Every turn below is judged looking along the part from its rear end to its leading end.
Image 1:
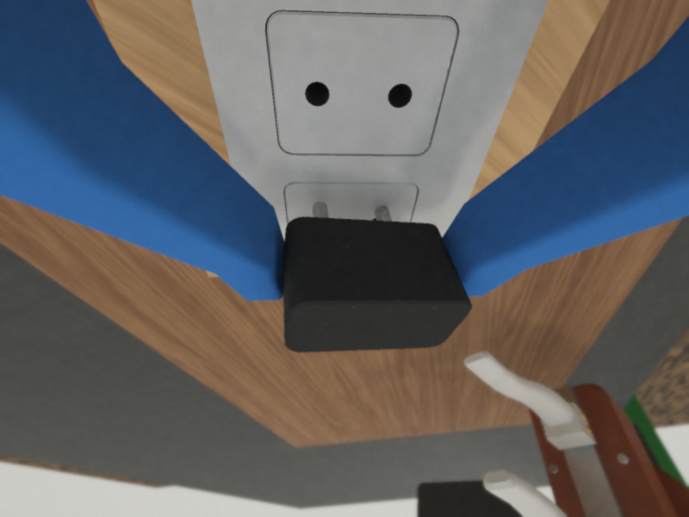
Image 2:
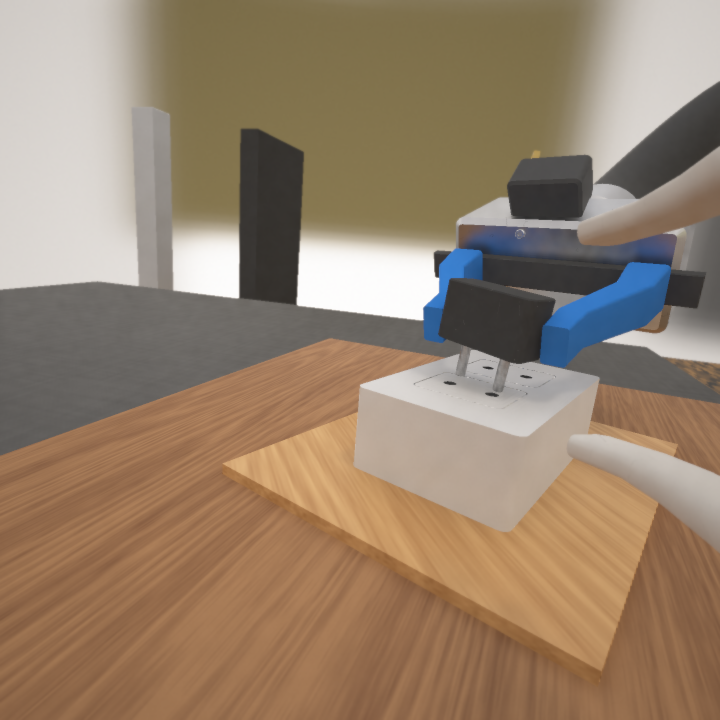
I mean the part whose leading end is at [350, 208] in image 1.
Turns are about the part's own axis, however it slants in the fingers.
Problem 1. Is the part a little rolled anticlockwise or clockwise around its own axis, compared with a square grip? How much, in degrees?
Clockwise, 10°
